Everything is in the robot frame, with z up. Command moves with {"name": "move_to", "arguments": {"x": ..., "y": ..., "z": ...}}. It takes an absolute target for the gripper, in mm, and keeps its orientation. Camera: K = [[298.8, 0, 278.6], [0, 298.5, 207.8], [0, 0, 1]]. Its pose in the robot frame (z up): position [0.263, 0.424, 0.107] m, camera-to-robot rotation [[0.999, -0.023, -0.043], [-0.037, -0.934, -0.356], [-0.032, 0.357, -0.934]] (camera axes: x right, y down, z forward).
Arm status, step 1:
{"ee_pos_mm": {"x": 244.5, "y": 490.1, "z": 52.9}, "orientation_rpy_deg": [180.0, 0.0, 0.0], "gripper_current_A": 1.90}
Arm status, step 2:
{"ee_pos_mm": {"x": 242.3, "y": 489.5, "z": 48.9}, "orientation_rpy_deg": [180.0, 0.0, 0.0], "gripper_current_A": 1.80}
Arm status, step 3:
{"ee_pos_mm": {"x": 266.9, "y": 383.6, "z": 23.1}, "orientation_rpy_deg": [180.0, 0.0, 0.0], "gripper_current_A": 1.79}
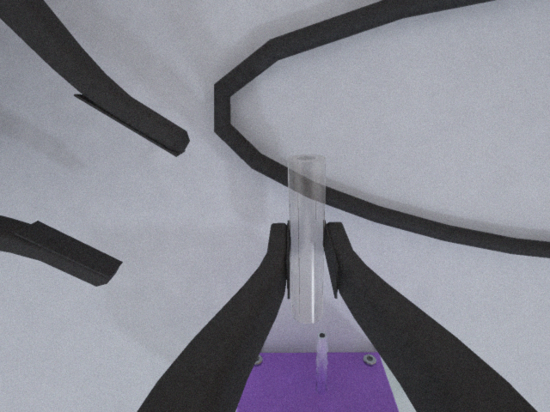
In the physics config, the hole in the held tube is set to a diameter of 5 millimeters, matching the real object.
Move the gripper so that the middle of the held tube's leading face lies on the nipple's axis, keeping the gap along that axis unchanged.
{"name": "move_to", "arguments": {"x": 272.8, "y": 383.6, "z": 16.3}}
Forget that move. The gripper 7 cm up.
{"name": "move_to", "arguments": {"x": 266.9, "y": 383.6, "z": 93.1}}
